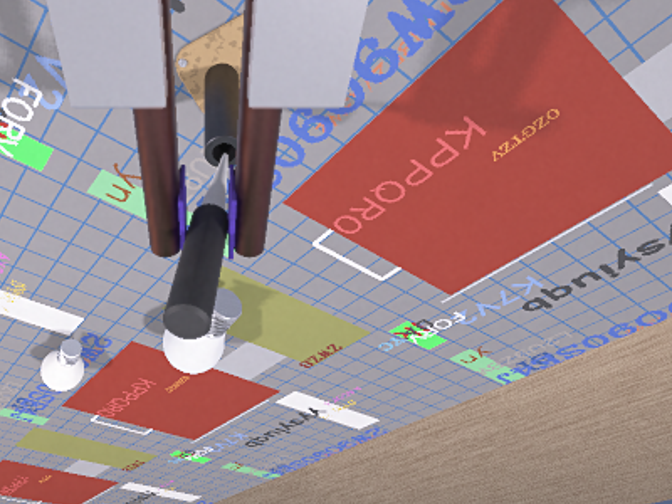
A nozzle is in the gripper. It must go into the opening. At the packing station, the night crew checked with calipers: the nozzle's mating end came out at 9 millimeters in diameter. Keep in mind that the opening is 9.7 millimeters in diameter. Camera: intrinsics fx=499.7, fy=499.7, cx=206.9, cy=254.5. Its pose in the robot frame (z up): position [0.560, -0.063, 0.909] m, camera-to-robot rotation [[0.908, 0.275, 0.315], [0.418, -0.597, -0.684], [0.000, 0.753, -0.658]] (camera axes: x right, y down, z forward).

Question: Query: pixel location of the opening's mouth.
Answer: [224, 153]

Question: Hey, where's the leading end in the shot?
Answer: [225, 155]

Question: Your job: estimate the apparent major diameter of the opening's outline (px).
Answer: 25 px

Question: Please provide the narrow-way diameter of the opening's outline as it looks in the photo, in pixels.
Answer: 20 px

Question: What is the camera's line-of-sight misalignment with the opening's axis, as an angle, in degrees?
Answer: 37 degrees

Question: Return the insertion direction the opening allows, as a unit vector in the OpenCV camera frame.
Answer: [0.00, -0.75, 0.66]

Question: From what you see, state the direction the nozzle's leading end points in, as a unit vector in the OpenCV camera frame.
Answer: [0.13, -0.61, 0.78]

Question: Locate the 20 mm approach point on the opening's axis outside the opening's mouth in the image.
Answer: [225, 186]

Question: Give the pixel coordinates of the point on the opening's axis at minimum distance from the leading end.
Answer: [224, 167]

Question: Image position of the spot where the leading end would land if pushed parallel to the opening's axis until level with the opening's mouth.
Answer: [224, 141]

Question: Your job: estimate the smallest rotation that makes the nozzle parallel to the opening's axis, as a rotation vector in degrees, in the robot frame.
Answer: [7, 12, 0]

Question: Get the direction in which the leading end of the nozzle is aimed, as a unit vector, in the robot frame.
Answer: [0.20, -0.12, -0.97]

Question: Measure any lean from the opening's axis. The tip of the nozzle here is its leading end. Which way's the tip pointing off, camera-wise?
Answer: Away from the camera.

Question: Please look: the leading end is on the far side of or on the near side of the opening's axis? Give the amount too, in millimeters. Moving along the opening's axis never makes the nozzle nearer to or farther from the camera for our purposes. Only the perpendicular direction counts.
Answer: near side, 6 mm

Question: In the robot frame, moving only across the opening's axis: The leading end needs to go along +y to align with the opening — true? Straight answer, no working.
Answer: no

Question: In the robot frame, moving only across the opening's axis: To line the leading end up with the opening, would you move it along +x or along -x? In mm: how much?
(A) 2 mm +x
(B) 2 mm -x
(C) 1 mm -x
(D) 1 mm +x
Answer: A

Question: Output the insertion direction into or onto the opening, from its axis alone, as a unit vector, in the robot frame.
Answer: [0.00, 0.00, -1.00]

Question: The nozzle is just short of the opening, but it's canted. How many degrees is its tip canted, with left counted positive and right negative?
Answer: -7°

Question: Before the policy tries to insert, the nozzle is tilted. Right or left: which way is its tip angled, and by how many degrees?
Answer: Right, 7 degrees
